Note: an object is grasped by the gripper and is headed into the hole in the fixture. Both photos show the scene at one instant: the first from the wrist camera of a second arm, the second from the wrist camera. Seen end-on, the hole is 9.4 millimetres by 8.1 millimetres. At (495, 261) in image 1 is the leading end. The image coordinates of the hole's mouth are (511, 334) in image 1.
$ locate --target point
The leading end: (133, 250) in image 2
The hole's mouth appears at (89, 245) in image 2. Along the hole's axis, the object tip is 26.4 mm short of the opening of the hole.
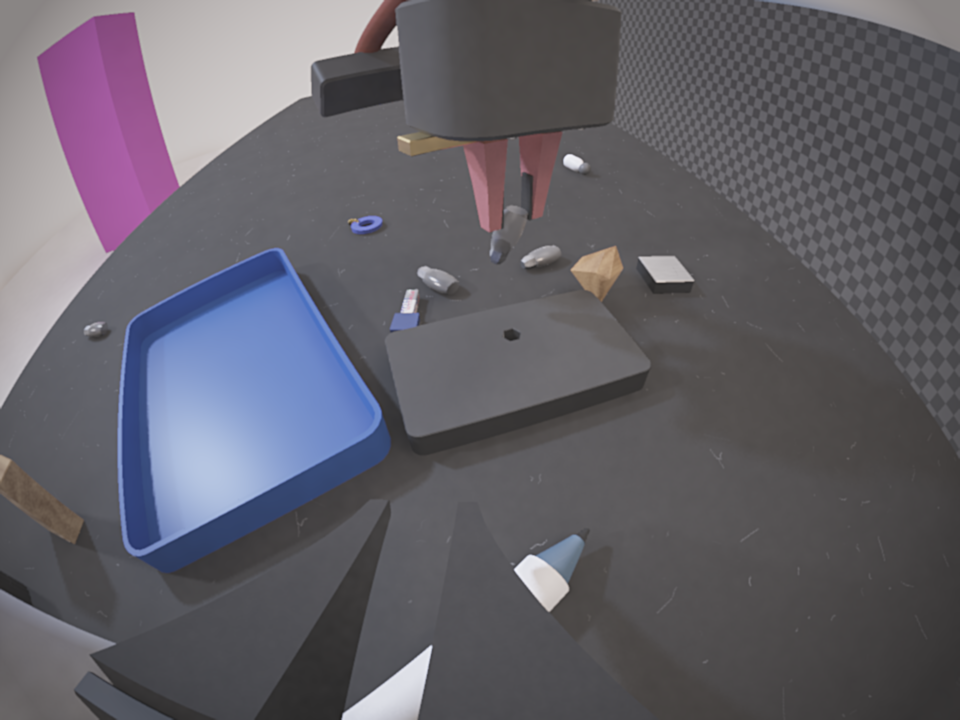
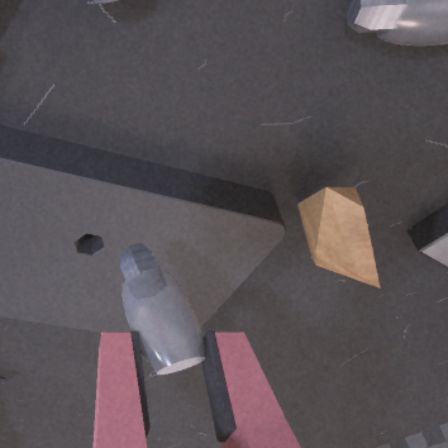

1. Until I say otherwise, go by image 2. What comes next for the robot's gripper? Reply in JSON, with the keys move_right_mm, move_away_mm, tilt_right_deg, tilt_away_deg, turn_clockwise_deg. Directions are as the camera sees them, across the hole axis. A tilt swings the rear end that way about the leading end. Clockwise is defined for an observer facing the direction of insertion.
{"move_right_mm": -11.3, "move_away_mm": 22.8, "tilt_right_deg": -14, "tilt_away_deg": -14, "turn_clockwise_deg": 15}
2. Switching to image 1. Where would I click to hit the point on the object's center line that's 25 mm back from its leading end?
(513, 218)
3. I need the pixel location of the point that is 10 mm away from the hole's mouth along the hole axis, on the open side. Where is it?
(512, 318)
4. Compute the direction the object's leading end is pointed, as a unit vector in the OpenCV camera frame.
[-0.32, 0.66, 0.68]
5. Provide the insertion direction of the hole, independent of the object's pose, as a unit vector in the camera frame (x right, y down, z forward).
[0.03, 0.70, 0.71]
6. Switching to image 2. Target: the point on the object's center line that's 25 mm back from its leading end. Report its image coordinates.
(172, 345)
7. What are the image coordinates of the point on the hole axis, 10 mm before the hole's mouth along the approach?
(91, 269)
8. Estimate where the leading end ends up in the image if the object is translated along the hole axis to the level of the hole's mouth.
(123, 177)
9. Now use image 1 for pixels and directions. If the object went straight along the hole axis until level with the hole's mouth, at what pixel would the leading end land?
(495, 304)
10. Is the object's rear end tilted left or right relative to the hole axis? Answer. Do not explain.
right
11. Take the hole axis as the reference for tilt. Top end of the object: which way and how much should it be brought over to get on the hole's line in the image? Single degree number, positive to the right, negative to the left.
-20°
